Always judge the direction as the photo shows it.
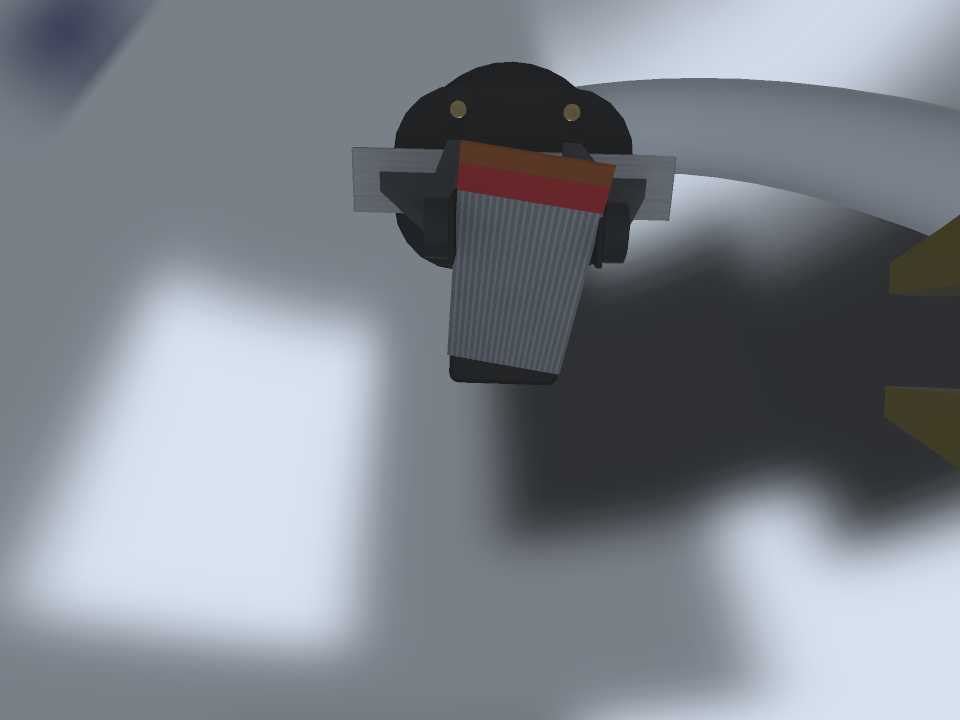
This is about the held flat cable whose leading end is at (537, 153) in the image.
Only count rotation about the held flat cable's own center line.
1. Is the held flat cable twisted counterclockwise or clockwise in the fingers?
clockwise
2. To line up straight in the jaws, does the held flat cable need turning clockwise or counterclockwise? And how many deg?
counterclockwise, 8°
